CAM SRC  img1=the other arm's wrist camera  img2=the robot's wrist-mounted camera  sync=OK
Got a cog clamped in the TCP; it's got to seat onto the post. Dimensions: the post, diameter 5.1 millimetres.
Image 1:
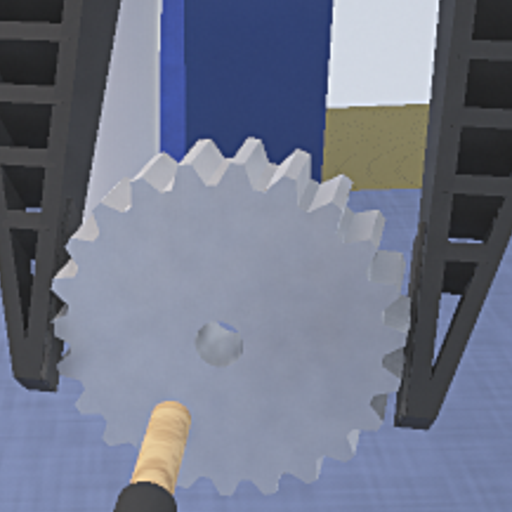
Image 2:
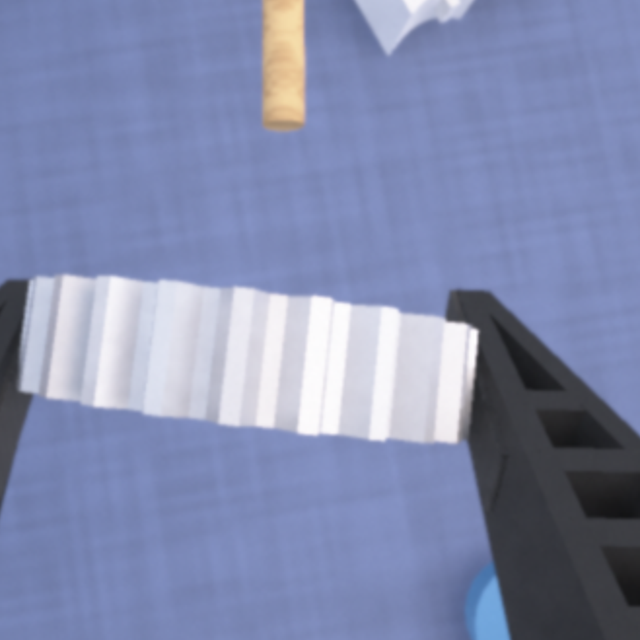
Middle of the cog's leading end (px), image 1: (218, 344)
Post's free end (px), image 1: (171, 418)
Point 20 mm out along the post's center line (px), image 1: (190, 348)
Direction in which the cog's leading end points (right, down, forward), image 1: [-0.29, 0.54, -0.79]
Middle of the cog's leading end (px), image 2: (252, 308)
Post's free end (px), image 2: (283, 125)
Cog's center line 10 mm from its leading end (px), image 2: (242, 393)
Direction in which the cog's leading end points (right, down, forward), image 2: [0.11, -0.99, 0.11]
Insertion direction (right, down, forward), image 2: [0.00, -0.99, 0.11]
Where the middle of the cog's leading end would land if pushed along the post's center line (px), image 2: (252, 125)
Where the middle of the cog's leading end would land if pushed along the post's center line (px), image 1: (201, 422)
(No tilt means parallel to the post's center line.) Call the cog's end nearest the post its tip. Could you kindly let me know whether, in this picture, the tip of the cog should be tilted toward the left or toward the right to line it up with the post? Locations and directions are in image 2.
The tip should be tilted toward the left.
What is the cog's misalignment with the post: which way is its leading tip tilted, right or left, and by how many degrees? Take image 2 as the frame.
Right, 6 degrees
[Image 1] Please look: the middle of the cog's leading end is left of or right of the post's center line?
Right
